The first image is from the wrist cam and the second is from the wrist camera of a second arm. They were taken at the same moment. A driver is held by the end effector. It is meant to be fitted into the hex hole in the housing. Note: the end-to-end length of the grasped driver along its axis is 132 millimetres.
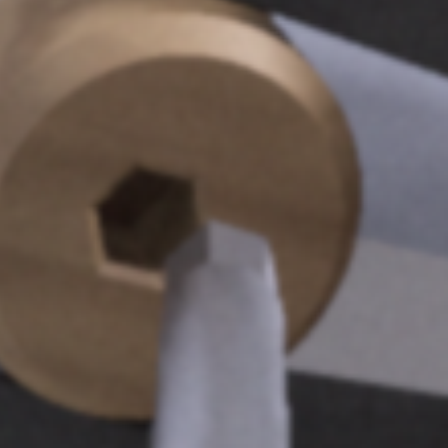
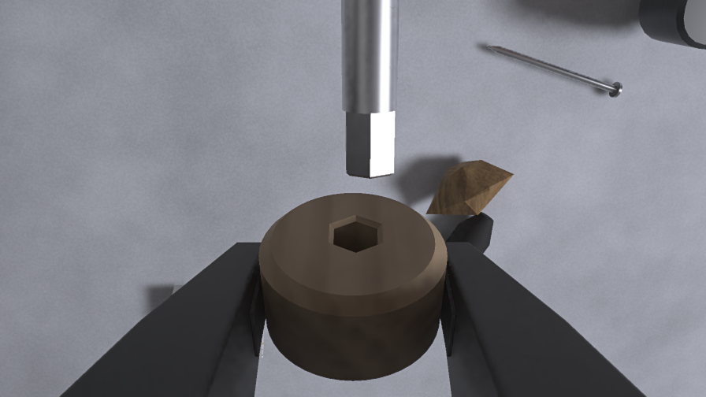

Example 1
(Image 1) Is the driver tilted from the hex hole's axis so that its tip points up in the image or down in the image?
down
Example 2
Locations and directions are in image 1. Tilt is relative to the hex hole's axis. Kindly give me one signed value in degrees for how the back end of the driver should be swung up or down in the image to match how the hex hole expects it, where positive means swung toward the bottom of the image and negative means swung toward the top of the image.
+5°
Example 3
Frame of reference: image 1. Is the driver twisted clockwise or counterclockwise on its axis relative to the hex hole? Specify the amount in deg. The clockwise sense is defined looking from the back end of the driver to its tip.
counterclockwise, 2°
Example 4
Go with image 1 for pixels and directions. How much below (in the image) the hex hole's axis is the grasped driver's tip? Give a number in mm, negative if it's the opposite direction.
-2
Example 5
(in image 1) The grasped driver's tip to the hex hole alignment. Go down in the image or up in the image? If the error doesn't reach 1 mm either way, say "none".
down
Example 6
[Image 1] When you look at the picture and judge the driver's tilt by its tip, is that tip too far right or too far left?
The tip is too far right.
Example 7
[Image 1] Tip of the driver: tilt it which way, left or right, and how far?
16° to the left
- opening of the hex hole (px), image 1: (151, 225)
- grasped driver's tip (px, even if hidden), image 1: (222, 274)
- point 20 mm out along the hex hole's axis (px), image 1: (222, 337)
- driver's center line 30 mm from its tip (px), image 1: (220, 429)
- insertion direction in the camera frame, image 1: [-0.23, -0.58, 0.78]
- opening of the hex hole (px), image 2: (355, 233)
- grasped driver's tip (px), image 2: (369, 172)
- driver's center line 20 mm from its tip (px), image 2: (369, 41)
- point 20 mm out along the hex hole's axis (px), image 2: (356, 129)
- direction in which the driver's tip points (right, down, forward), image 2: [0.00, 0.95, 0.30]
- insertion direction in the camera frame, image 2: [0.00, 0.83, 0.56]
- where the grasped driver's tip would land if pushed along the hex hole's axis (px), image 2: (367, 237)
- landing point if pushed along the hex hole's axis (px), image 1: (176, 204)
